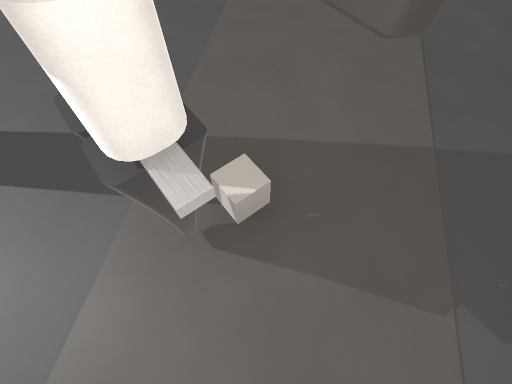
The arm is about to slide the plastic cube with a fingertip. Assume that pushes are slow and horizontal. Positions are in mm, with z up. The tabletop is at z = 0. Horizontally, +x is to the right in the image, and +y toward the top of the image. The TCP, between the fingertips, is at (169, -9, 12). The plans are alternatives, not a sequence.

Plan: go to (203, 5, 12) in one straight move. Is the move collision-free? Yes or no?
No

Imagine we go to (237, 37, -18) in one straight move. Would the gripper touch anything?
Yes.

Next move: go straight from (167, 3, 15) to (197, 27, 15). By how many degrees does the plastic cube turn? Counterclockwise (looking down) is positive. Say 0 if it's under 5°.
-26

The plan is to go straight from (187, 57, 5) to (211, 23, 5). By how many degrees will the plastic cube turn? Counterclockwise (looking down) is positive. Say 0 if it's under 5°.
-57

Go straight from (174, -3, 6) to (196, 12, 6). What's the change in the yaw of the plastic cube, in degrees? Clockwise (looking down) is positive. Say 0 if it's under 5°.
0

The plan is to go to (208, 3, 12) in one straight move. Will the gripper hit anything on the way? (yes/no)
yes

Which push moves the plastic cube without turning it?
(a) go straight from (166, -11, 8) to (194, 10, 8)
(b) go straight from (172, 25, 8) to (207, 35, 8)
(a)

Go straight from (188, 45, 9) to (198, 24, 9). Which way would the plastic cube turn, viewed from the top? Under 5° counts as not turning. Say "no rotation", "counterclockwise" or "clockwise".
no rotation

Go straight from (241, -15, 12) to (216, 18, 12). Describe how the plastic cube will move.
It slides, and turns counterclockwise by about 35° (seen from above).

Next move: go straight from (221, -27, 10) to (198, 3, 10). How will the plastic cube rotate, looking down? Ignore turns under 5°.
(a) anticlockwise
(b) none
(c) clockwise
c

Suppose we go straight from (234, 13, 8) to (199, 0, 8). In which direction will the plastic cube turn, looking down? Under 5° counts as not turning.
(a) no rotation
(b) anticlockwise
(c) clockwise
c

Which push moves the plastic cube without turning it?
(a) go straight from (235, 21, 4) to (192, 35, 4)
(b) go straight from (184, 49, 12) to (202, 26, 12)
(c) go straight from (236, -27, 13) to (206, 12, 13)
(c)

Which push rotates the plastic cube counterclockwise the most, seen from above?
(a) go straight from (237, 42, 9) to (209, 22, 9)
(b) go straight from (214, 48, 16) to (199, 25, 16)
(b)
